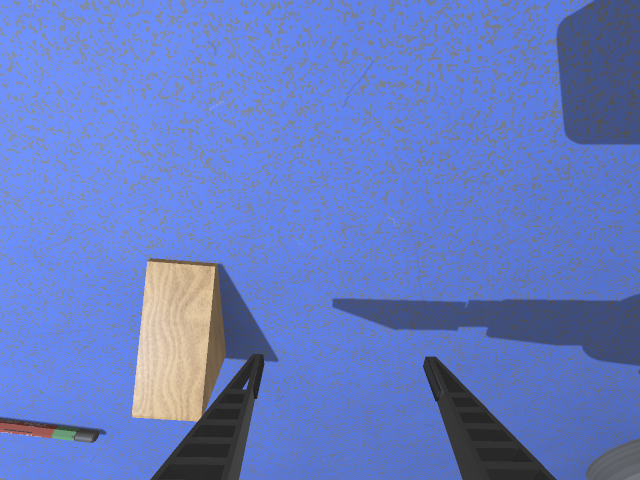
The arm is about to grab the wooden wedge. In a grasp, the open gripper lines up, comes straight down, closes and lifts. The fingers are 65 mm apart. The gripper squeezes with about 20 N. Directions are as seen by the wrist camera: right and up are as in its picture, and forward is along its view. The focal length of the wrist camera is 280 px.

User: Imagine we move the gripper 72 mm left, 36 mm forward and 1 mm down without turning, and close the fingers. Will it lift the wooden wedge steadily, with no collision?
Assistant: Yes.

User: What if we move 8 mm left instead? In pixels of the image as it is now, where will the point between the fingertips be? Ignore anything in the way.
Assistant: [325, 360]

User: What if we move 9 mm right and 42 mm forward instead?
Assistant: [352, 327]
